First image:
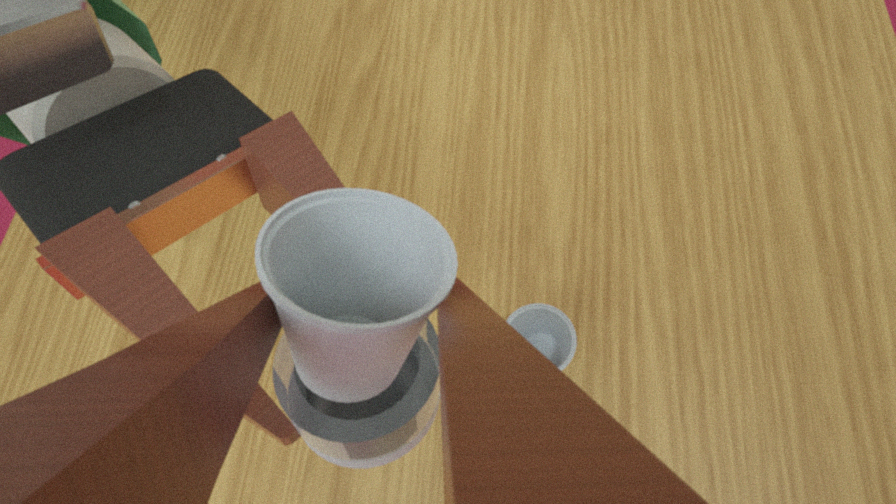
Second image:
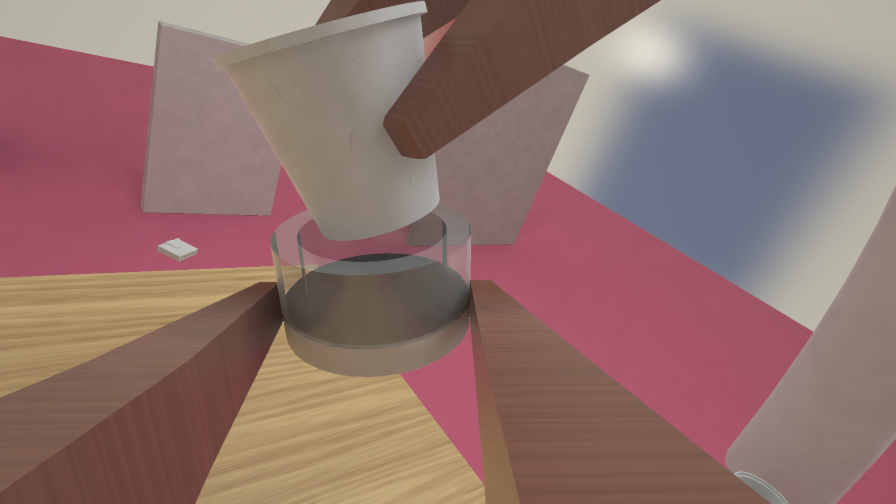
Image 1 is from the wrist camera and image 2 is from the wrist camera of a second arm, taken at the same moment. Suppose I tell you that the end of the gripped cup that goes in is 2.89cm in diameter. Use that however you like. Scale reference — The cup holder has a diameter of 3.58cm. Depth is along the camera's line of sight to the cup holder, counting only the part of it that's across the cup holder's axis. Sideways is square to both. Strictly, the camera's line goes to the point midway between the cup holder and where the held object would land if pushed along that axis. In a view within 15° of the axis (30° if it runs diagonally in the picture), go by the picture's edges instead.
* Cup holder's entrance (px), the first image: (357, 357)
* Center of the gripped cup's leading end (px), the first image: (349, 355)
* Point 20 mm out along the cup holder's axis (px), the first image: (348, 323)
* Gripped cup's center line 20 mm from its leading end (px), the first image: (354, 309)
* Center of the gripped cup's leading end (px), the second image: (381, 213)
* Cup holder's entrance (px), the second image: (373, 229)
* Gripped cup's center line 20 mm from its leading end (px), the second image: (354, 131)
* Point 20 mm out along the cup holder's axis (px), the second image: (367, 147)
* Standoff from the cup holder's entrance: 4 mm
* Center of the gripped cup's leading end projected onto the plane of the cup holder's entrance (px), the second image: (382, 229)
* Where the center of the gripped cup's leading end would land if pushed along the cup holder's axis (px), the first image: (351, 361)
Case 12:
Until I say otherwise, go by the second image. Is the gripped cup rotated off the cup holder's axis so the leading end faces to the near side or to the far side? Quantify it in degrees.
3° to the near side
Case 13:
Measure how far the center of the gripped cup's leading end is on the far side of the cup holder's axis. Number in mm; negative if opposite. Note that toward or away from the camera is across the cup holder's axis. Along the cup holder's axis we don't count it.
-1
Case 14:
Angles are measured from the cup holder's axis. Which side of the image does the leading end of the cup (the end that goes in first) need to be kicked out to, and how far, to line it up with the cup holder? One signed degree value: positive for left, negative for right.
14°
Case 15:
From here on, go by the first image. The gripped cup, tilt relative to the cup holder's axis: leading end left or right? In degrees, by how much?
13° left
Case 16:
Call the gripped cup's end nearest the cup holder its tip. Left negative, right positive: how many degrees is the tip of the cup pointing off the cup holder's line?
-13°
